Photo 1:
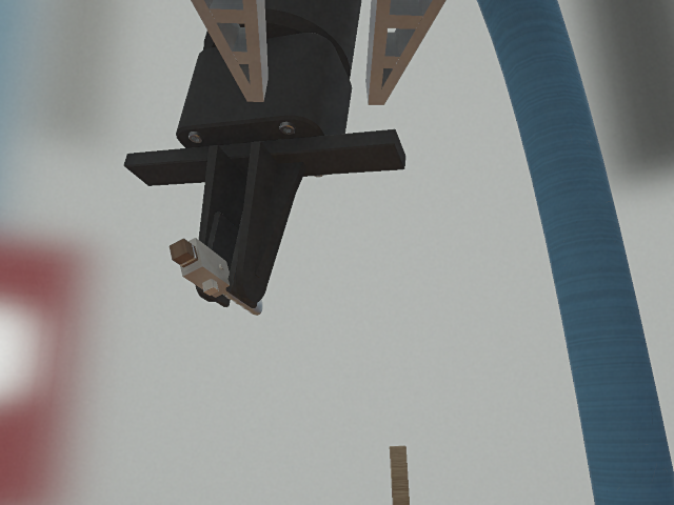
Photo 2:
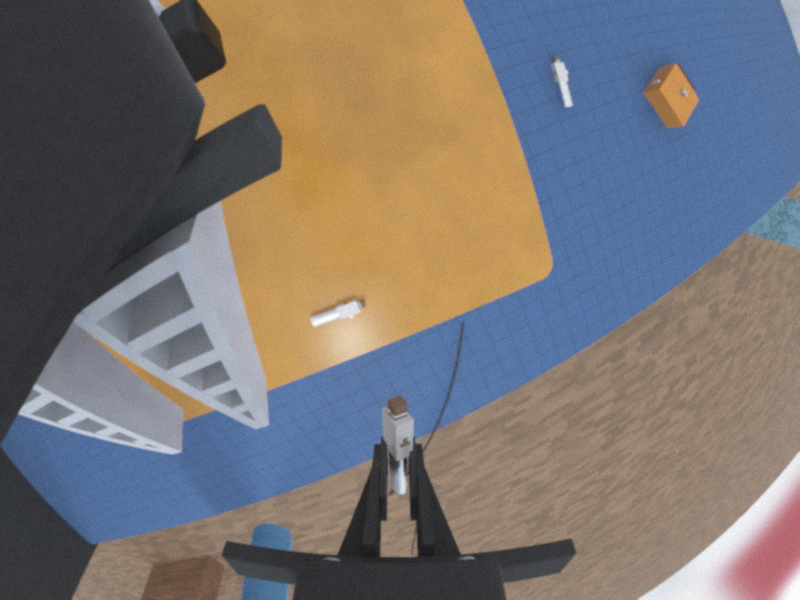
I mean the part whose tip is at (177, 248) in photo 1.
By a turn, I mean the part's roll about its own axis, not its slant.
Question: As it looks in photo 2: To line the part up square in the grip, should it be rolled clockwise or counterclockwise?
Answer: clockwise

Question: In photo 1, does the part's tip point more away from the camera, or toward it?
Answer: toward
